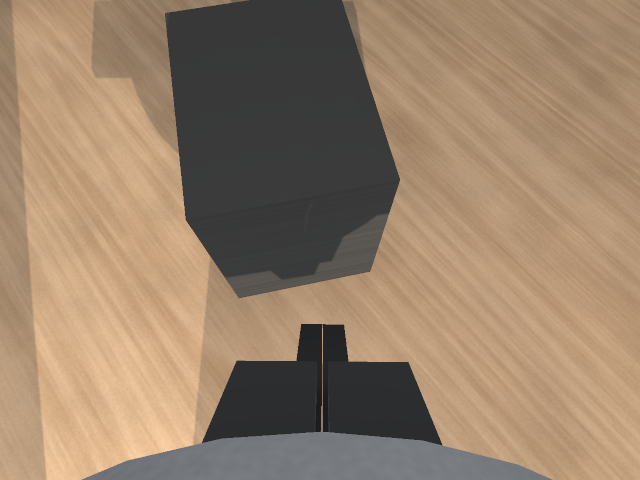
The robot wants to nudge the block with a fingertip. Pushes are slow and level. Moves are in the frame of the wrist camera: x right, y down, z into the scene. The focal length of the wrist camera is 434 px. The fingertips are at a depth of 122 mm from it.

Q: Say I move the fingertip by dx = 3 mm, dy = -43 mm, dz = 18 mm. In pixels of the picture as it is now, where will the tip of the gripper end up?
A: (332, 208)

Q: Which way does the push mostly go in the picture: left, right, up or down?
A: up

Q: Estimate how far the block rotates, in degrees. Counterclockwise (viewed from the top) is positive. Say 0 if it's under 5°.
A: 11
